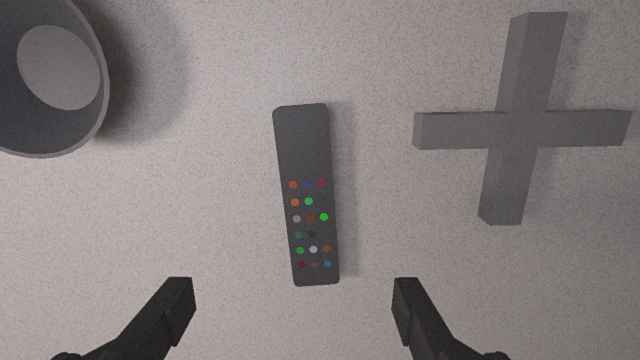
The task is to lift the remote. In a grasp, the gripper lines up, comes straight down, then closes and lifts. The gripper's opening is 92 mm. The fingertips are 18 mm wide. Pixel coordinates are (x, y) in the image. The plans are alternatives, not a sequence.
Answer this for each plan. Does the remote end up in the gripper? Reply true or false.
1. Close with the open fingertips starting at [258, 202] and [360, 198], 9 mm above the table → true
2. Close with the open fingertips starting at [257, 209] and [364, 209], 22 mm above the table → false
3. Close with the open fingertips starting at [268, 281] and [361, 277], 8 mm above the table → true
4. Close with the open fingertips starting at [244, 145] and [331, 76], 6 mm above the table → false
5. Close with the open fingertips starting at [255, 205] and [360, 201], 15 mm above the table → true
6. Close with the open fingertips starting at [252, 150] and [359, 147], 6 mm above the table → true
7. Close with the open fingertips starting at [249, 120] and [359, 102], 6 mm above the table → true
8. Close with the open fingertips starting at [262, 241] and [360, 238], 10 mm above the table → true
